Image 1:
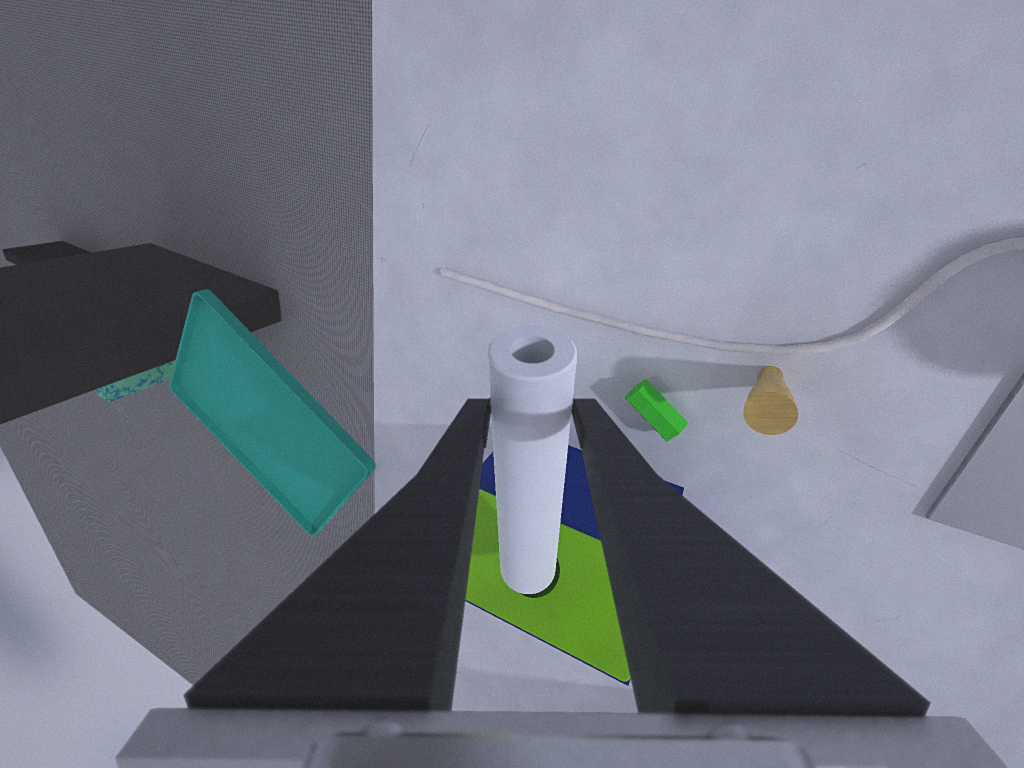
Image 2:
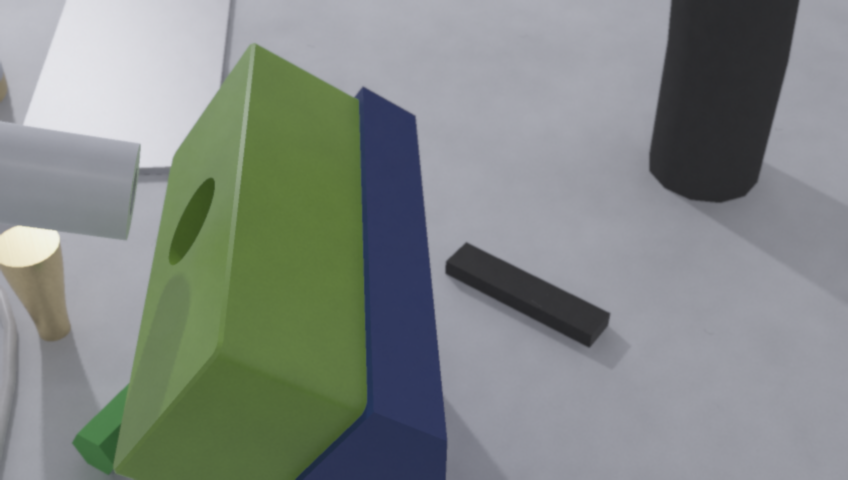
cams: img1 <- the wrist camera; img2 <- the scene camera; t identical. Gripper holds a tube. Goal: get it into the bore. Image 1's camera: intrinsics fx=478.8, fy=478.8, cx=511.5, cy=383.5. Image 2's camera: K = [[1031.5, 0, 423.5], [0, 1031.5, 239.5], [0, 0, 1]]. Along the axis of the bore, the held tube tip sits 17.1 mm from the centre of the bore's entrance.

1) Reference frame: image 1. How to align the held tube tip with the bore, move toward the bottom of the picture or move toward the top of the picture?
Up
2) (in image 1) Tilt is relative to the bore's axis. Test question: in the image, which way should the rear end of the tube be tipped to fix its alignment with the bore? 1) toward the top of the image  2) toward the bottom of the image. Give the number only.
2
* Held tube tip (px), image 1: x=527, y=566
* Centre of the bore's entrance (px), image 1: x=533, y=569
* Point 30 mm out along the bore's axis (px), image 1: x=525, y=560
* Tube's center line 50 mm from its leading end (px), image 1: x=529, y=504
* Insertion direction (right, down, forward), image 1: [0.17, 0.47, 0.87]
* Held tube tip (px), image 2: x=133, y=192
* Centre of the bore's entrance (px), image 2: x=191, y=221
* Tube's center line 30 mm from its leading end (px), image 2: x=11, y=174
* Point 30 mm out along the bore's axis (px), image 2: x=84, y=172
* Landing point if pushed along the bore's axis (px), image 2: x=193, y=219
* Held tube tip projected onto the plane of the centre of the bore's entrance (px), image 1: x=532, y=571
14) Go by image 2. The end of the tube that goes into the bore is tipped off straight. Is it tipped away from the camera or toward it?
toward
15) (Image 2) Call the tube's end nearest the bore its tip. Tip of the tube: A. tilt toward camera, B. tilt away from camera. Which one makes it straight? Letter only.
B
